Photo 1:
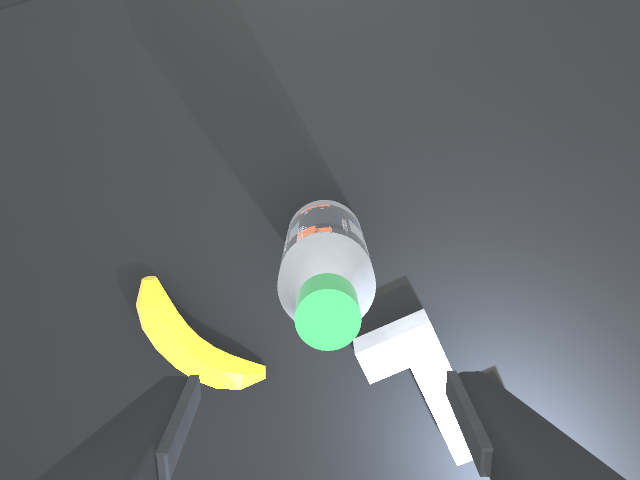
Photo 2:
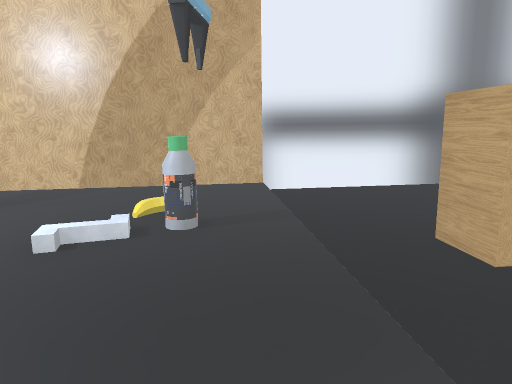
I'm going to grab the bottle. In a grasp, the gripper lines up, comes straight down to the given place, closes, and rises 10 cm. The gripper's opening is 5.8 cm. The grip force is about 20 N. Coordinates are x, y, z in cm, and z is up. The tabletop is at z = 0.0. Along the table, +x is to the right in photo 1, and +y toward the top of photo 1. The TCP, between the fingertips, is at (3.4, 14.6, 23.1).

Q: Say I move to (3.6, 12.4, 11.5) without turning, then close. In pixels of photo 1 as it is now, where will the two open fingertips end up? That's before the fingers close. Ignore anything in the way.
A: (262, 294) and (391, 292)

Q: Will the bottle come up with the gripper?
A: Yes.

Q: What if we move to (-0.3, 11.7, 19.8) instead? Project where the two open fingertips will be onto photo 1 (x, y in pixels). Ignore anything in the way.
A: (107, 416) and (296, 413)

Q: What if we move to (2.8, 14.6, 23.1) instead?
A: (176, 385) and (421, 381)
